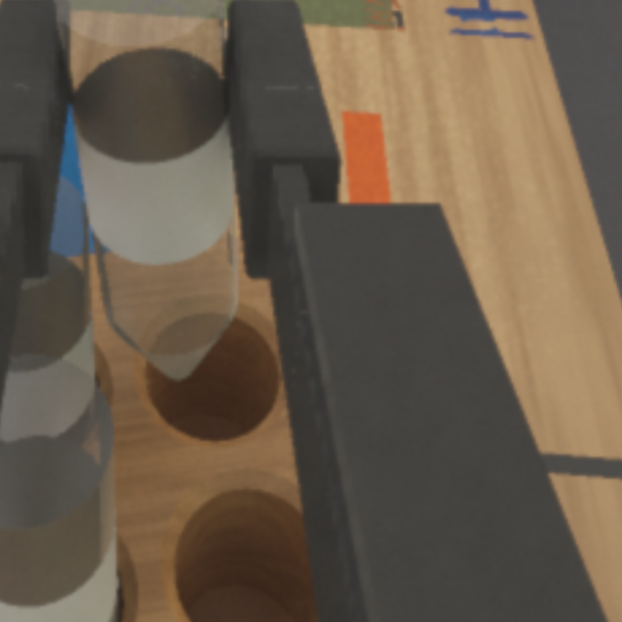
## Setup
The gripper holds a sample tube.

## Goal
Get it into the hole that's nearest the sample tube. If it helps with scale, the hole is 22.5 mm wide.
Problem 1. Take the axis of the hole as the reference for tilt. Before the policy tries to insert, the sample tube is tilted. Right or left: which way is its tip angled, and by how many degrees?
Right, 5 degrees
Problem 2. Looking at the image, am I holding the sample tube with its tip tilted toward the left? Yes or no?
No
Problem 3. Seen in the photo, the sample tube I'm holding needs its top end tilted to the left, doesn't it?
No
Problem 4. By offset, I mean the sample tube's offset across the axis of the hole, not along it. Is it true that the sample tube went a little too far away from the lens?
No
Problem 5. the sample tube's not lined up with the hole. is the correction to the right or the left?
to the right
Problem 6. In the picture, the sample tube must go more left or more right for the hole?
More right
